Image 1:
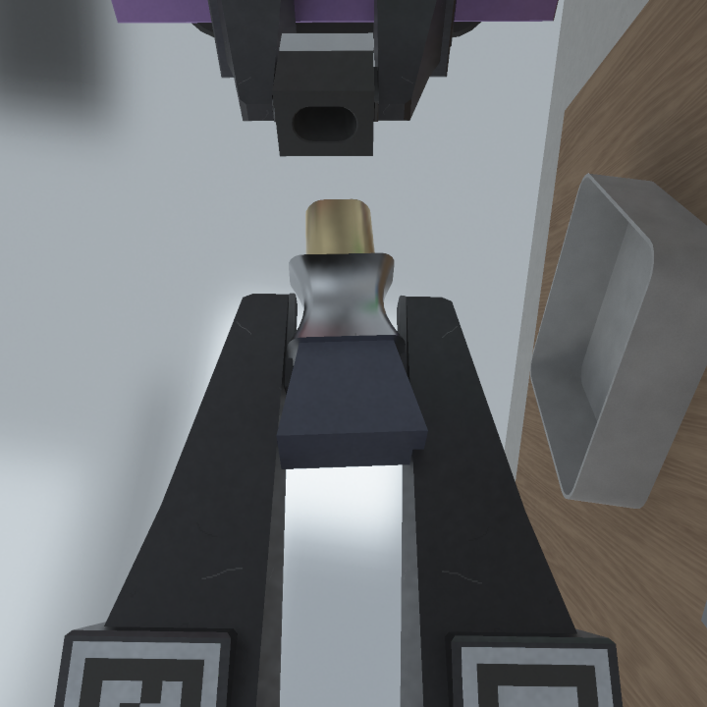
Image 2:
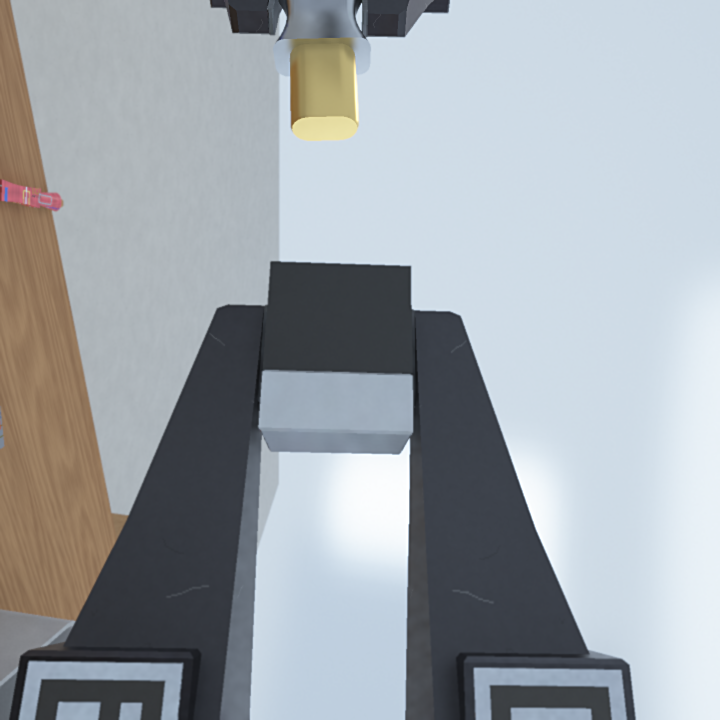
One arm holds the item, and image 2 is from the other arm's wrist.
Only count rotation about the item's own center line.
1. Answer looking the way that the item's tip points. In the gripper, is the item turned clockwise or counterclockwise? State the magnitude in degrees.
0 deg
